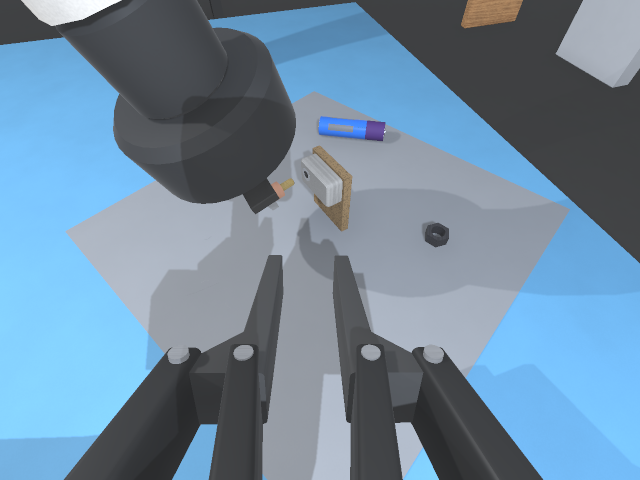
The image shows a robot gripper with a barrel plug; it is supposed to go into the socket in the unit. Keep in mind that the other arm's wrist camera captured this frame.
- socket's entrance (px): [306, 174]
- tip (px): [292, 180]
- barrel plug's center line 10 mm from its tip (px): [281, 187]
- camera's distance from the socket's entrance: 25.1 cm

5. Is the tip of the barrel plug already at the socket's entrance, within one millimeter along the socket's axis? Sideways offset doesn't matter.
no
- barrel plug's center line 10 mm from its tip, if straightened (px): [280, 186]
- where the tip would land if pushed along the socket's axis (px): [306, 175]
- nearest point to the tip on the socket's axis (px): [292, 180]

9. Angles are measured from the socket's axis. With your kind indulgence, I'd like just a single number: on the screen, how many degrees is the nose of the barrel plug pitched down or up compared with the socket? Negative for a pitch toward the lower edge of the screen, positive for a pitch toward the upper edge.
+8°

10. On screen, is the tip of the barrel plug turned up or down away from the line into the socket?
up

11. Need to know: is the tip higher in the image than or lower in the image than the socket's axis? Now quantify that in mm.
0 mm

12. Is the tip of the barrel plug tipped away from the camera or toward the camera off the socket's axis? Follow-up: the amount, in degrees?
Can't tell exactly from this view: probably between 11° toward and 20° away. A closer look or another angle would help.
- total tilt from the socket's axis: 9°
